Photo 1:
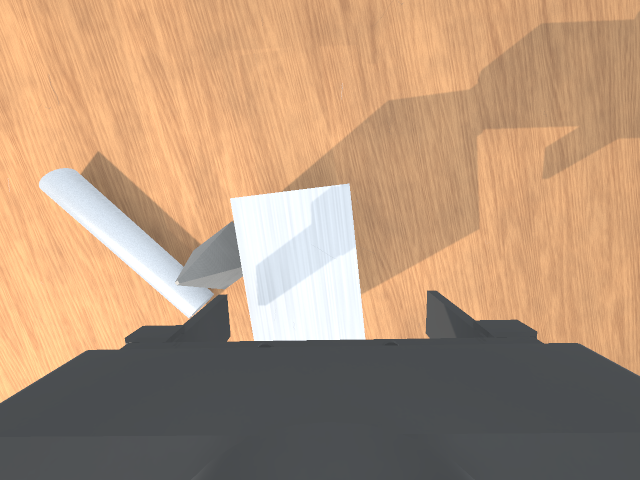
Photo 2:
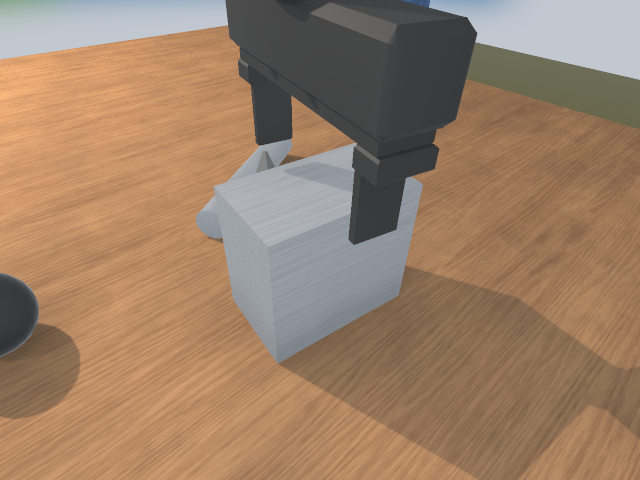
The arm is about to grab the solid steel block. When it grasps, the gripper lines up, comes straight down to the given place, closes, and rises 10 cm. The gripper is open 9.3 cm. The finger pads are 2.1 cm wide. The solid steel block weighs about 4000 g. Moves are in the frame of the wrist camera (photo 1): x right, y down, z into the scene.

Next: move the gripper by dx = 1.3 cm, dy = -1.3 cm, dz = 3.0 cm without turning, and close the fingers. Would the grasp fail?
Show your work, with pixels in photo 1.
Open fingertips: (269, 276) and (425, 273)
Their height above the table: 7.0 cm
Way in: a finger hits the solid steel block at (254, 270).
Answer: Yes.
